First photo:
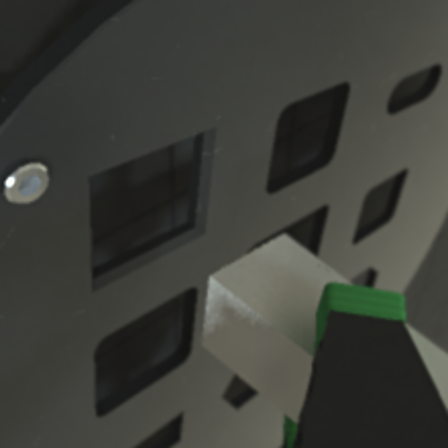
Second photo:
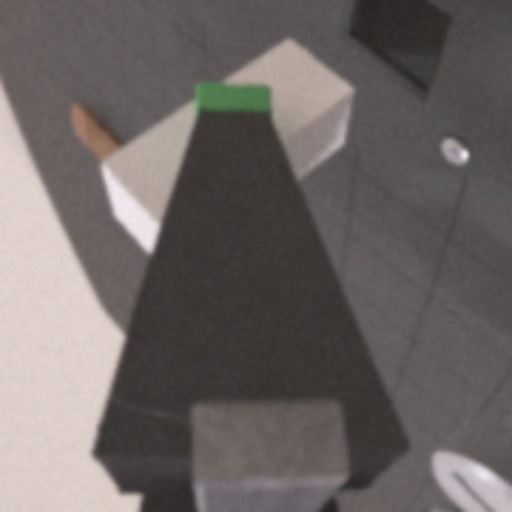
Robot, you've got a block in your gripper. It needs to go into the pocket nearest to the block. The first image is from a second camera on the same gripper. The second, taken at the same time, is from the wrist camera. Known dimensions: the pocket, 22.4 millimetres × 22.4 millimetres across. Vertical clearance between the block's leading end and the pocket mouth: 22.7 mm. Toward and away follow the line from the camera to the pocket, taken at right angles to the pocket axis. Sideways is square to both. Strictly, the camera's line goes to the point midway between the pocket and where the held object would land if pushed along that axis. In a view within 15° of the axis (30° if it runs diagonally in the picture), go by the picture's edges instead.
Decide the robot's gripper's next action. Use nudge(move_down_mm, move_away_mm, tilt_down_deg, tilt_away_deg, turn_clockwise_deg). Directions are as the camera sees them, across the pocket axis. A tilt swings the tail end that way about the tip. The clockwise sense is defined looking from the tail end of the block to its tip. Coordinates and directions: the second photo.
nudge(-1.8, 1.0, -1, 0, 0)
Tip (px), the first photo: (241, 287)
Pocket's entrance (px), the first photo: (154, 209)
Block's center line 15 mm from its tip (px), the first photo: (310, 341)
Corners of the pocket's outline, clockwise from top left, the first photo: (97, 180), (210, 135), (200, 231), (98, 283)
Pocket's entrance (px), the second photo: (390, 29)
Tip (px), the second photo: (317, 91)
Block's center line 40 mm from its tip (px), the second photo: (141, 218)
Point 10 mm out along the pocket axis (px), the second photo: (356, 52)
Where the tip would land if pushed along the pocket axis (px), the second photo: (397, 34)
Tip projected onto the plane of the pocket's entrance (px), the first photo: (145, 213)

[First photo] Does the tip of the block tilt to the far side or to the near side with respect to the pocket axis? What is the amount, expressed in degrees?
0°
